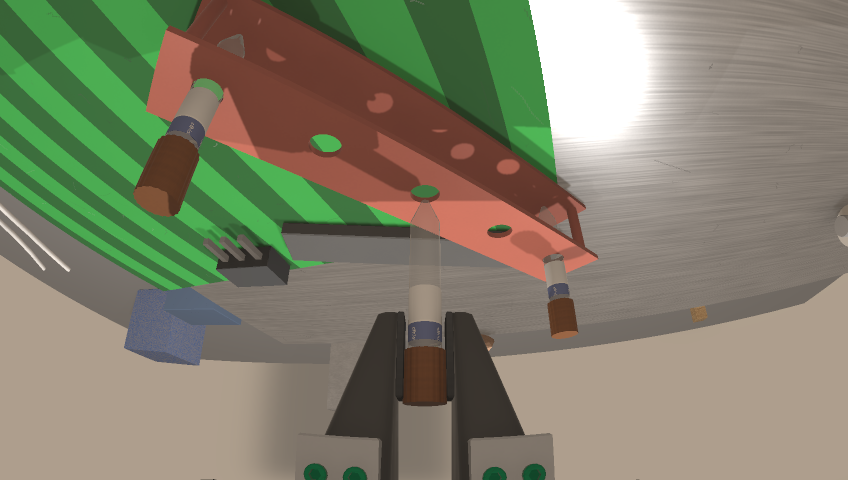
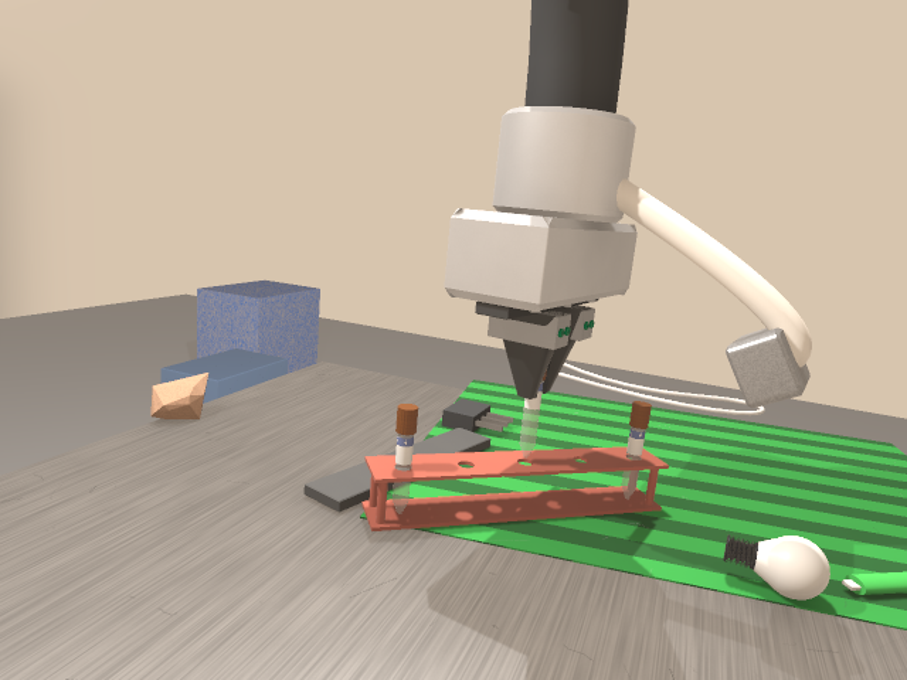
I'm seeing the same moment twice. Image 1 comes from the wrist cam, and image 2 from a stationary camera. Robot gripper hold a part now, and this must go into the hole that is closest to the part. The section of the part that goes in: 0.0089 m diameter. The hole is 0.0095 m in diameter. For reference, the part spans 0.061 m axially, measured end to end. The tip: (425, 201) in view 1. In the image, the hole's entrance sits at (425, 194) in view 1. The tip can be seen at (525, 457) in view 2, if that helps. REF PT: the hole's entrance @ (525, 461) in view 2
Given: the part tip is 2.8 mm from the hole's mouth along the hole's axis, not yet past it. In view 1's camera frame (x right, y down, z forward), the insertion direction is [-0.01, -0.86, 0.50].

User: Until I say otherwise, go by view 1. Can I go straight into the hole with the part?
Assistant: Yes. It's lined up and straight, so guide it straight in.
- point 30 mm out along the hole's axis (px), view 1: (425, 280)
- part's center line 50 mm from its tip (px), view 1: (424, 360)
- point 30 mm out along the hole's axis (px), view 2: (531, 412)
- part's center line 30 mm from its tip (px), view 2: (531, 407)
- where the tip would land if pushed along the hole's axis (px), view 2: (525, 461)
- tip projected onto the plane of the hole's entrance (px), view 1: (425, 194)

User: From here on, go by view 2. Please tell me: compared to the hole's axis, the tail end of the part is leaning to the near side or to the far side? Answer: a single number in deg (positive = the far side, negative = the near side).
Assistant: 0
